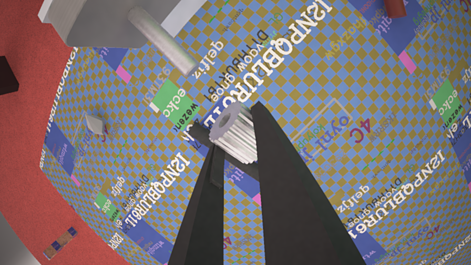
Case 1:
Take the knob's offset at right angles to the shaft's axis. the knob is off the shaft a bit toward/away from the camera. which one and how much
away, 16 mm

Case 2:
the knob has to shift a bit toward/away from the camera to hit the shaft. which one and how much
toward, 16 mm

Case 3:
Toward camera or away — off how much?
16 mm away from the camera.

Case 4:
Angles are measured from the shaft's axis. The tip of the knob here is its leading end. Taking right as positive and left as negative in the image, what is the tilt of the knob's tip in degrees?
-8°

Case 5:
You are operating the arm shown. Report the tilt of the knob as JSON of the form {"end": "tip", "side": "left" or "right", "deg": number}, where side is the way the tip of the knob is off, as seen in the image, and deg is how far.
{"end": "tip", "side": "left", "deg": 8}

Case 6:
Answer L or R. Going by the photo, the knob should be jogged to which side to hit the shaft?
R

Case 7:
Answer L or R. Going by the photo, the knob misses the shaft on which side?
L

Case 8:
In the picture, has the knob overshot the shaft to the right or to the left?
It has overshot to the left.

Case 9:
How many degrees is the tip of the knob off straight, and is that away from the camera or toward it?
20°, toward the camera

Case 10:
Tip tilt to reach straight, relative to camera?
20° away from the camera.
